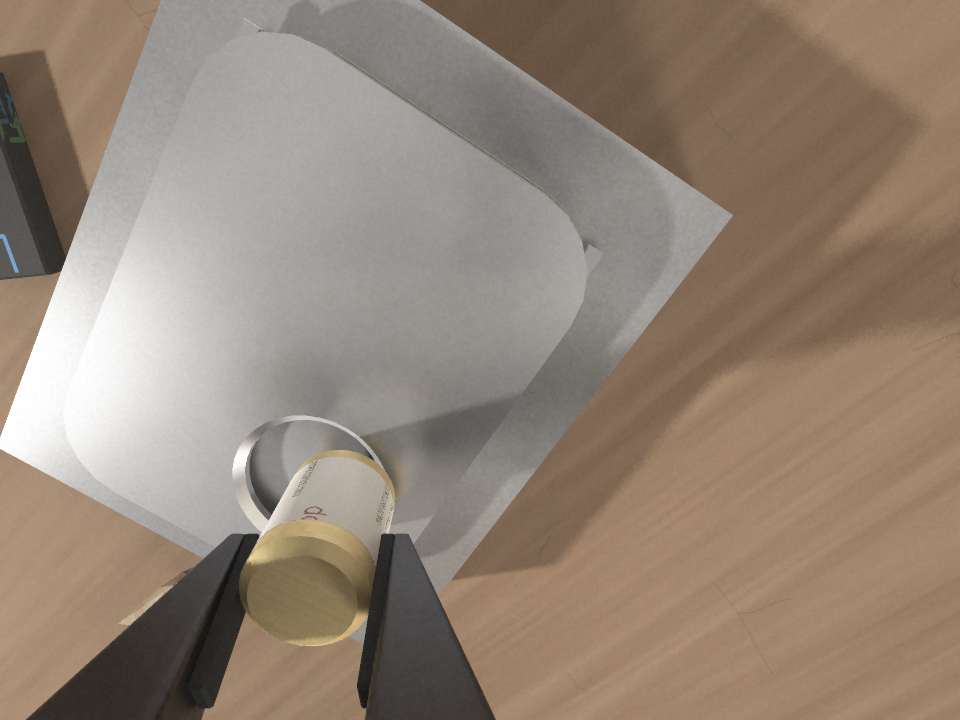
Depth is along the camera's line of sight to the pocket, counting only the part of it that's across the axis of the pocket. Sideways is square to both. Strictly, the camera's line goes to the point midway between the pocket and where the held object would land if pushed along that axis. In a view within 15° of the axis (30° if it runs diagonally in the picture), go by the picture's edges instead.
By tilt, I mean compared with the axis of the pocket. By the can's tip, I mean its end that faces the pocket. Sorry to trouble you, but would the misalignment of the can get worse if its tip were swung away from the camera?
Yes
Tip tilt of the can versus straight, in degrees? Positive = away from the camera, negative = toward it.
+4°
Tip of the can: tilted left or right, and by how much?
Left by 3°
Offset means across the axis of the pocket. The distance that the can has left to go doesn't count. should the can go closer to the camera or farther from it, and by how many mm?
farther from the camera, 4.0 mm
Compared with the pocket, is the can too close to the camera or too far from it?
Too close
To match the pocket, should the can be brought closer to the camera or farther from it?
Farther
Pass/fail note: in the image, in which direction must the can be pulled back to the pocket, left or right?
Left
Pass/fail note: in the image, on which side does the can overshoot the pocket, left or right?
Right
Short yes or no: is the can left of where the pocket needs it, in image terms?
No
